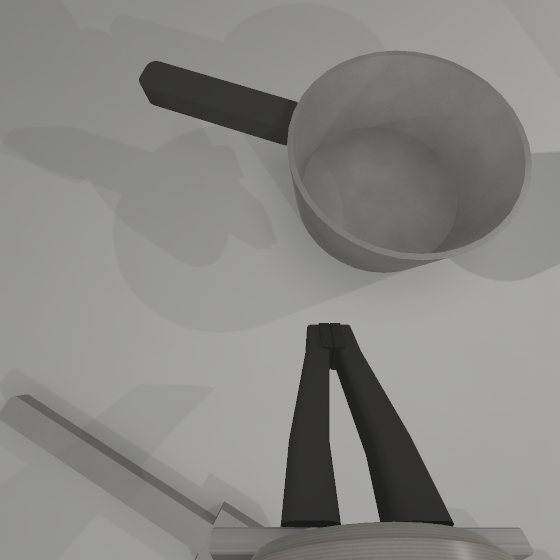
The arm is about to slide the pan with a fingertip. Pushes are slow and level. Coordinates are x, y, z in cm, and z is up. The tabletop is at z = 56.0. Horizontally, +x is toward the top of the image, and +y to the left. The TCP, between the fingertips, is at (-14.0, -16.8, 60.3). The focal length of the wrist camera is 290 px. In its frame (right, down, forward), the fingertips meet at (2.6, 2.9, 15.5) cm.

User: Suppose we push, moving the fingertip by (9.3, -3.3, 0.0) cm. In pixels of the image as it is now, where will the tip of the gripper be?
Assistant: (375, 180)

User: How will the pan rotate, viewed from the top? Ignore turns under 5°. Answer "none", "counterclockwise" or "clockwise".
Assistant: none
